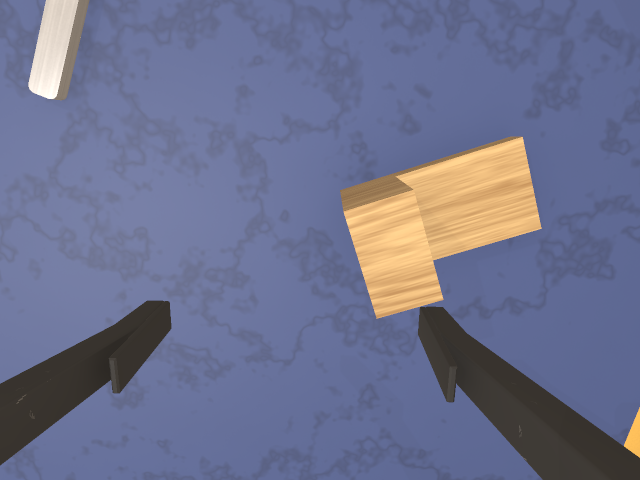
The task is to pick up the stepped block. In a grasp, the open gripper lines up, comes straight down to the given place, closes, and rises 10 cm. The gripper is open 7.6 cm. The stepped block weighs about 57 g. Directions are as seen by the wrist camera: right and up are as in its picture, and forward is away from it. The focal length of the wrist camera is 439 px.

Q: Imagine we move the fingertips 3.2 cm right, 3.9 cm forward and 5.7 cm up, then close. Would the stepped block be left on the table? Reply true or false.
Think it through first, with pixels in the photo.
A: Open fingertips: (284, 155) and (476, 158)
Their height above the table: 3.5 cm
Way in: clear.
Between the pads: nothing. They close 0.5 cm to the side of it.
Answer: true

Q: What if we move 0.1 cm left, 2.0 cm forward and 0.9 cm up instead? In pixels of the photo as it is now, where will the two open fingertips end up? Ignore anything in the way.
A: (186, 278) and (402, 283)

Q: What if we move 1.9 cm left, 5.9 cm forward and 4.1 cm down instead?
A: (172, 384) and (344, 388)

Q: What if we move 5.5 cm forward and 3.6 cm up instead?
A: (214, 209) and (389, 212)

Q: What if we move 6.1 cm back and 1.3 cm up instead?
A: (48, 298) and (501, 308)

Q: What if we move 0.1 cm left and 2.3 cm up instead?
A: (168, 241) and (415, 246)

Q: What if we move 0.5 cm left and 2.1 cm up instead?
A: (155, 245) and (403, 250)
